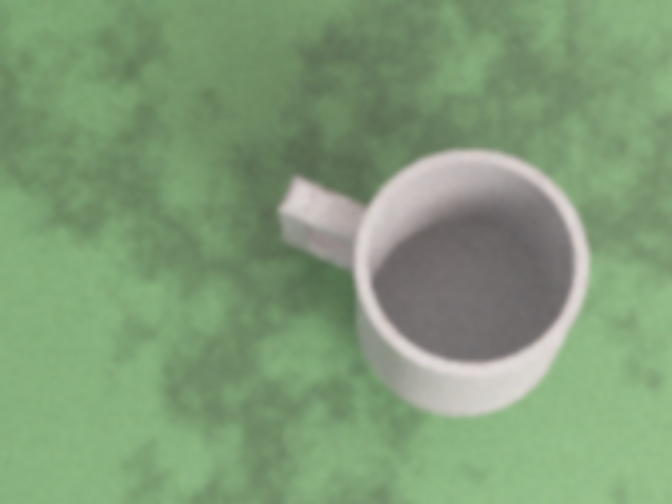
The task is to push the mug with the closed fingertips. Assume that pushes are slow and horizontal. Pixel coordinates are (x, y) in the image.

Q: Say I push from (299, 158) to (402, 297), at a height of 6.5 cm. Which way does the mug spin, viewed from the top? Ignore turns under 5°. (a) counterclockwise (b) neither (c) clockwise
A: a
